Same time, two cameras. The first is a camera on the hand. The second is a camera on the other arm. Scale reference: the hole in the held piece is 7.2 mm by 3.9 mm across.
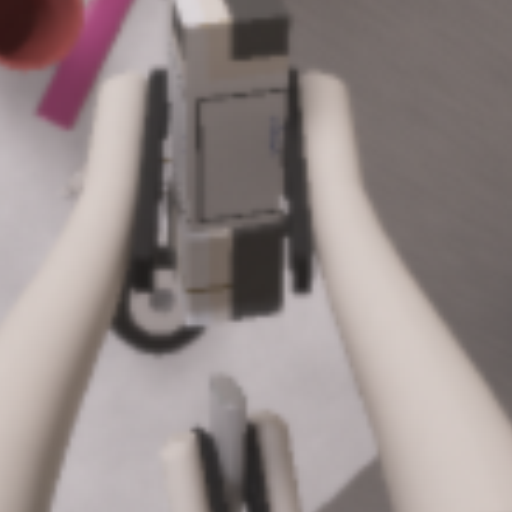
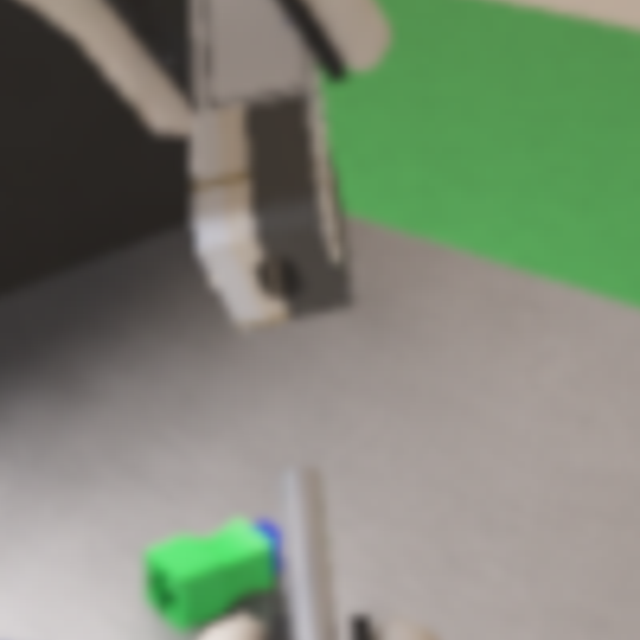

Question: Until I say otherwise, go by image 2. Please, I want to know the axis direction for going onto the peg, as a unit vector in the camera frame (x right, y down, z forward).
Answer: [0.09, 0.82, -0.56]
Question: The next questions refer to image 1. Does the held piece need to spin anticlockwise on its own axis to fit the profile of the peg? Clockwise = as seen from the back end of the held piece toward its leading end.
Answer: yes
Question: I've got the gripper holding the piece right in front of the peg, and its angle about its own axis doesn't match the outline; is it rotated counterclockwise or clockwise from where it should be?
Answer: It's rotated 15.4° clockwise from where it should be.
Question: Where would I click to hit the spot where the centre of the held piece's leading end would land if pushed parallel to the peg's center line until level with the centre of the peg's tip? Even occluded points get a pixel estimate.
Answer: (222, 381)
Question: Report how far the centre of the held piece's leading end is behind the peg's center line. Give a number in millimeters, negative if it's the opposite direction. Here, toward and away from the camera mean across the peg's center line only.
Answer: +1
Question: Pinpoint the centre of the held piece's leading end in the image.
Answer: (223, 278)
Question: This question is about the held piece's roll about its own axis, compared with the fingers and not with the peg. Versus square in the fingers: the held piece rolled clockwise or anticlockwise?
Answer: anticlockwise
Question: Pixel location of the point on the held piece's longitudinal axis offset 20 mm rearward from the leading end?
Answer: (223, 152)
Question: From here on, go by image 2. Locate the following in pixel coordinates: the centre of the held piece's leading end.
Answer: (279, 279)
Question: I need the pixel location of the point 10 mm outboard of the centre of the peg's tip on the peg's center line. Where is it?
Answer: (288, 373)
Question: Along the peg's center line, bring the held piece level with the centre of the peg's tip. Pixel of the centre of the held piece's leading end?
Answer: (298, 488)
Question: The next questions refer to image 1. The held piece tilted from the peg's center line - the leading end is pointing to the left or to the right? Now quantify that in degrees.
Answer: 0.0°
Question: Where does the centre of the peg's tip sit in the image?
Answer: (227, 388)
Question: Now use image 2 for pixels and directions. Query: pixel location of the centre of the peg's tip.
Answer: (299, 480)
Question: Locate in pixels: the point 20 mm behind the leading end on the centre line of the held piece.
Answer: (263, 107)
